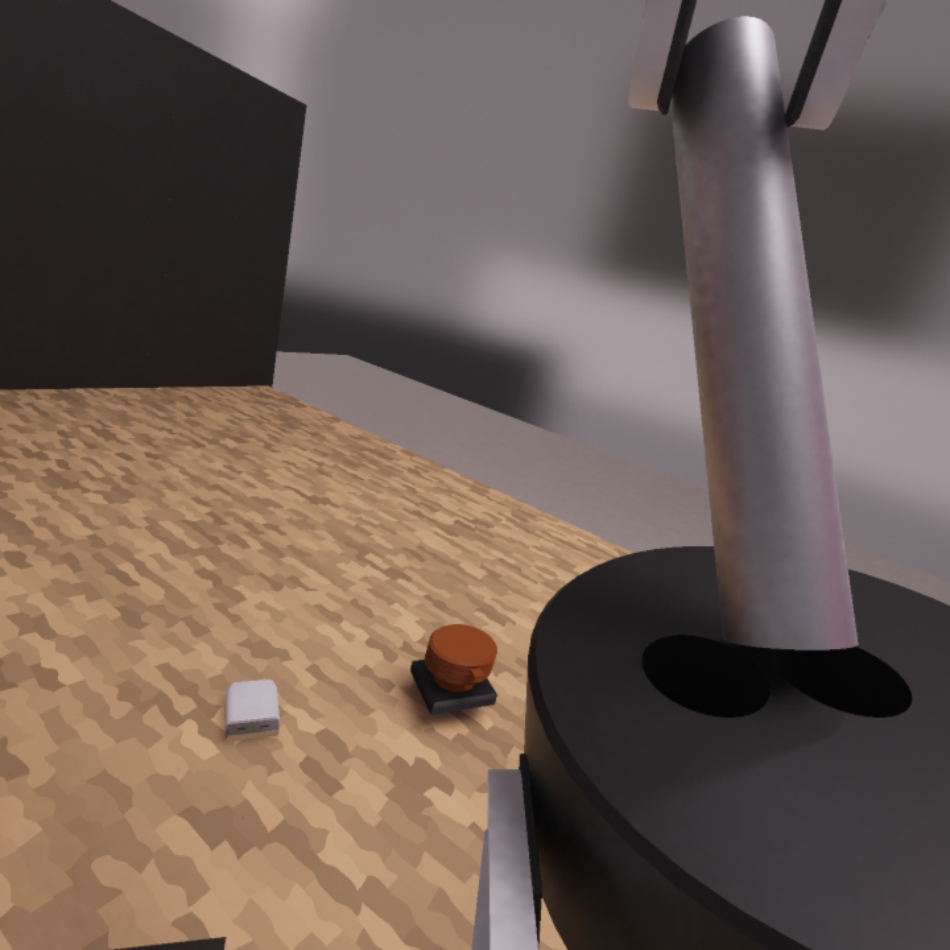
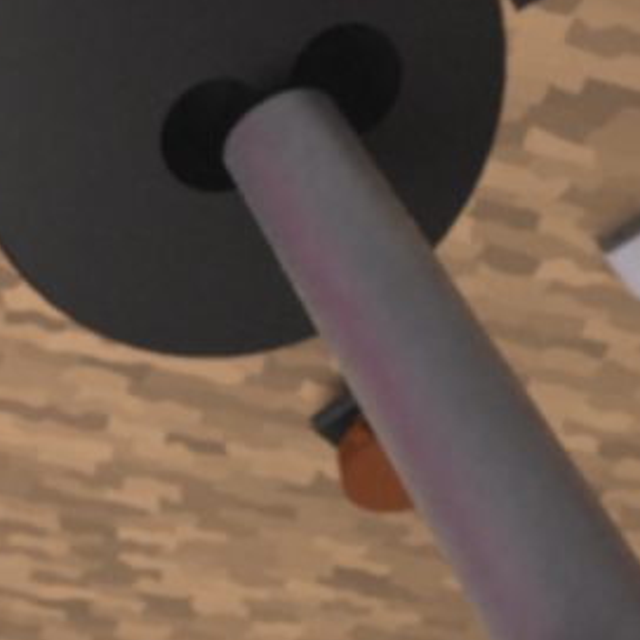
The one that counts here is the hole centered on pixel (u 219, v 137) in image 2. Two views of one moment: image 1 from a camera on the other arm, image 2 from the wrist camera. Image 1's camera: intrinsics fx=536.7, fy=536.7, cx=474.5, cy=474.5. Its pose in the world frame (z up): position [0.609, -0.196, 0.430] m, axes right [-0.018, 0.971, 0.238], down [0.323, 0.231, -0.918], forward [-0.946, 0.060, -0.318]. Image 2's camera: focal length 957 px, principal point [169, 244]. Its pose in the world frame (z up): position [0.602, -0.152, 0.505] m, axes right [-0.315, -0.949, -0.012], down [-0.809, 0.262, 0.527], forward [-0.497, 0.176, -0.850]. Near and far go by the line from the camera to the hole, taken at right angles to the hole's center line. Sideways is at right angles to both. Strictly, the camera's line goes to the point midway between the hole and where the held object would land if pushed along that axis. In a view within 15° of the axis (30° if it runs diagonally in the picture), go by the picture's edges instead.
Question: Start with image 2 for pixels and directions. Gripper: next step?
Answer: Swing the held part's back end 11 deg left and 27 deg up in the image, pivoting on its tip. Shift the held part 6.6 mm left and 1.1 mm down in the image. Then slide it straight in.

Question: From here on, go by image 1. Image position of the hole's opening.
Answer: [837, 672]

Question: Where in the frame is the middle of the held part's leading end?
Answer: [787, 640]

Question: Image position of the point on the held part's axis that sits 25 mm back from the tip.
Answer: [764, 448]

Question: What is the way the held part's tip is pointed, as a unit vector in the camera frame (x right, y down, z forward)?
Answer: [0.03, 0.99, -0.16]

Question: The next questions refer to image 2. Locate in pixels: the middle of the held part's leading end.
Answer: [280, 135]

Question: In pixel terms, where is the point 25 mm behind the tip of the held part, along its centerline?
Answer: [379, 298]

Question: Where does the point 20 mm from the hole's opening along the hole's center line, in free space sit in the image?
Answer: [266, 198]

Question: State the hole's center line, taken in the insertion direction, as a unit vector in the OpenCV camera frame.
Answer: [-0.20, -0.43, 0.88]

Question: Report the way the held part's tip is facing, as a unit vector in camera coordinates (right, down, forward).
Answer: [-0.37, -0.77, 0.53]

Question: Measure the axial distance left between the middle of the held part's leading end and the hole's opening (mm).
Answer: 3.9

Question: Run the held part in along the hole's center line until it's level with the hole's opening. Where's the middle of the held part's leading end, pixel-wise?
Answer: [270, 125]

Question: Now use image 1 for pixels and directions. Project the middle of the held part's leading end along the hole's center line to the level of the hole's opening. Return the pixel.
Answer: [780, 665]
